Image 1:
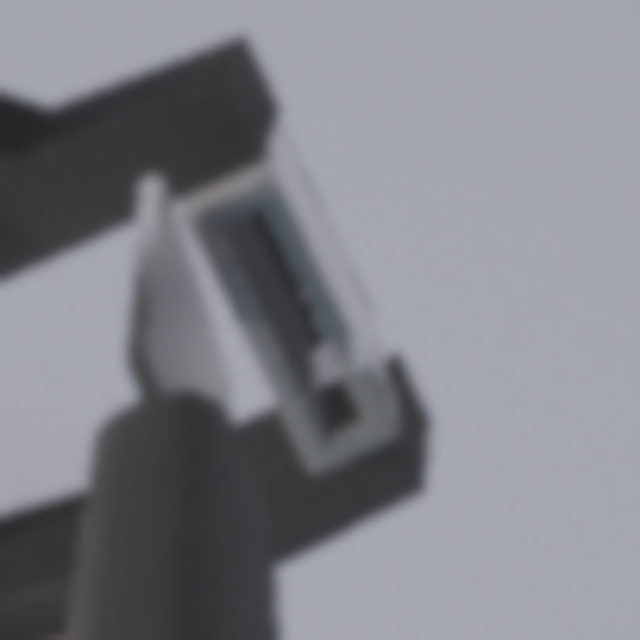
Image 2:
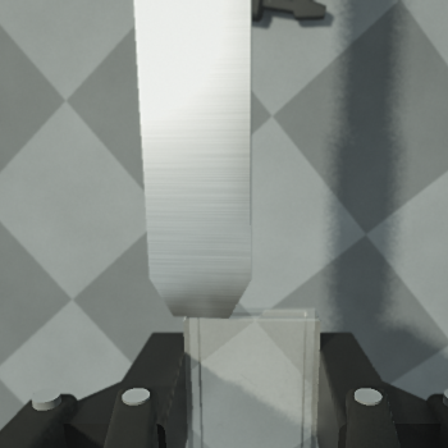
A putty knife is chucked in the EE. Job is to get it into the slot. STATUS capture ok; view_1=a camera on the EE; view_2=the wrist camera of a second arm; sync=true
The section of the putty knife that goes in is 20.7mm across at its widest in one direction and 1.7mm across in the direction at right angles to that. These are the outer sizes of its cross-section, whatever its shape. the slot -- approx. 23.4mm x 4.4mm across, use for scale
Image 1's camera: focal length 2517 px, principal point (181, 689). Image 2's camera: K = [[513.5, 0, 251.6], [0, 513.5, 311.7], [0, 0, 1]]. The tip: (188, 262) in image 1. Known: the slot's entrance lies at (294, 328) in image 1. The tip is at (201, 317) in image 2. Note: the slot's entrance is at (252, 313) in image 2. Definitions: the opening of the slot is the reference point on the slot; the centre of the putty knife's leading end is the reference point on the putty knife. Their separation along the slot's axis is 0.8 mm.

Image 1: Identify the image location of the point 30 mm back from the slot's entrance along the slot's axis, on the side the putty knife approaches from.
(305, 425)

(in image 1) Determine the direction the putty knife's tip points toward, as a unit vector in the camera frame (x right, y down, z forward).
[0.01, -0.41, 0.91]

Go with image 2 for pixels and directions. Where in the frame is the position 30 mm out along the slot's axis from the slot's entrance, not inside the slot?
(252, 169)

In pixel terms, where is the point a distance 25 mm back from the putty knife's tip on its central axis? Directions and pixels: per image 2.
(197, 192)

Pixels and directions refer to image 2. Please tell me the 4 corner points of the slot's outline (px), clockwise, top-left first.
(199, 310), (304, 310), (306, 315), (197, 315)

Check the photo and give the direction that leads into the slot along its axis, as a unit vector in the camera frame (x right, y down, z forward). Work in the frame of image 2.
[0.00, 0.96, 0.26]

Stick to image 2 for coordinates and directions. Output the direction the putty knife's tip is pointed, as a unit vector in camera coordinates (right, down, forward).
[0.00, 0.96, 0.26]

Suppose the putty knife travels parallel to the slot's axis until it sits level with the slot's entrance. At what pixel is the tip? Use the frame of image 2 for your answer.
(201, 320)

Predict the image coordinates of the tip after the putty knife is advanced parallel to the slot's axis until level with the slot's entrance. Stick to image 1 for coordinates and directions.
(188, 260)

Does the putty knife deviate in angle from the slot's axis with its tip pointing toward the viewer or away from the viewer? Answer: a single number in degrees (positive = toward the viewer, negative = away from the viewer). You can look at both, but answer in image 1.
0

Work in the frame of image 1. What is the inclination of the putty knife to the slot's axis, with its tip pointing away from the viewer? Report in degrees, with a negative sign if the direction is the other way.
0

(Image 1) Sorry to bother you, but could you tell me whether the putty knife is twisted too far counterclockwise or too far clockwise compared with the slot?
Clockwise

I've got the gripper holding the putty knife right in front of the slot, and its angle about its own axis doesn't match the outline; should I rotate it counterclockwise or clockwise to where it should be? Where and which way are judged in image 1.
Rotate it 8° counterclockwise.

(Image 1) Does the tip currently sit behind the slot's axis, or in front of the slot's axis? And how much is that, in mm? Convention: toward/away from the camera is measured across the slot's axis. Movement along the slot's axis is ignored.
In front, 7 mm

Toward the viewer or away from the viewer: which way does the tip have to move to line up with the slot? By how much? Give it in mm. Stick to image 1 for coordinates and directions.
Away, 7 mm
